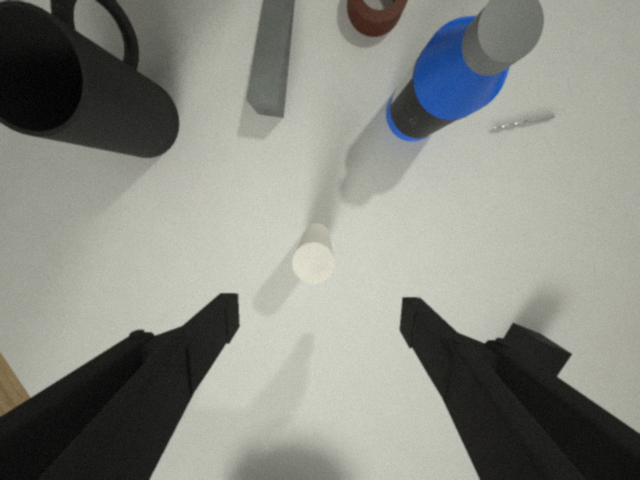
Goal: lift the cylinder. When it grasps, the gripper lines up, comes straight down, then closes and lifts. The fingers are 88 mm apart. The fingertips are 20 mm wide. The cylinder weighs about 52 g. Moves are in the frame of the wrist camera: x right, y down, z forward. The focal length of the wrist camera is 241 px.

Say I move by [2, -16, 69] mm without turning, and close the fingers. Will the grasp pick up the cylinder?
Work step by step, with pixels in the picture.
Open fingertips: [269, 267] and [375, 269]
Their height above the table: 55 mm
Way in: clear.
The fingers overlap it by 44 mm from their tips.
They only catch its edge, so the first finger pushes it aside.
Answer: No.

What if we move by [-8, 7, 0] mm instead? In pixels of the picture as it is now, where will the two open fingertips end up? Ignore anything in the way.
[225, 322] and [386, 326]

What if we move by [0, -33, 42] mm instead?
[258, 248] and [381, 250]

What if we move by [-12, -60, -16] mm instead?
[203, 194] and [387, 197]

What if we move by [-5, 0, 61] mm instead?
[258, 287] and [368, 290]

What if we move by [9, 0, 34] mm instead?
[269, 295] and [397, 298]

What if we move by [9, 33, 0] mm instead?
[255, 370] and [416, 374]

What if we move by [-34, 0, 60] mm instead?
[221, 288] and [331, 290]
